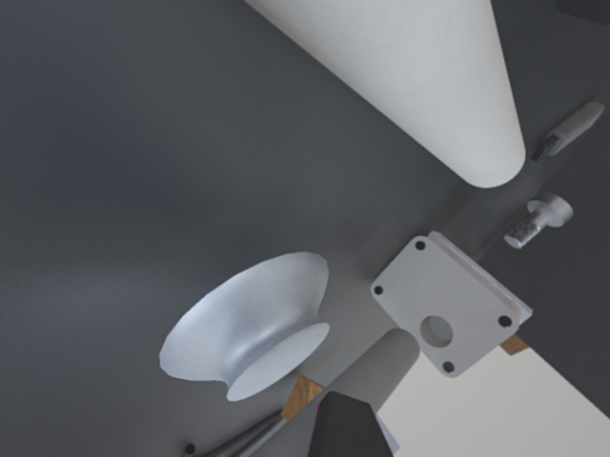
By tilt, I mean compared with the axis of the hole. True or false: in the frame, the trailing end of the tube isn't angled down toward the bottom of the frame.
False
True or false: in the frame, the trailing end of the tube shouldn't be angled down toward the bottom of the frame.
True
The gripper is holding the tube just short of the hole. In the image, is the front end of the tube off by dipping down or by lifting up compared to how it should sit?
up
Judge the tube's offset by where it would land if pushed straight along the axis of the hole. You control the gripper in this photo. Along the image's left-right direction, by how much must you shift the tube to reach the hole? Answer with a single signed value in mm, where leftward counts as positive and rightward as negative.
-2.3 mm
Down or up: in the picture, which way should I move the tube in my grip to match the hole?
down
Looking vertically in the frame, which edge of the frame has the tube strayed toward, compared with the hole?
The top edge
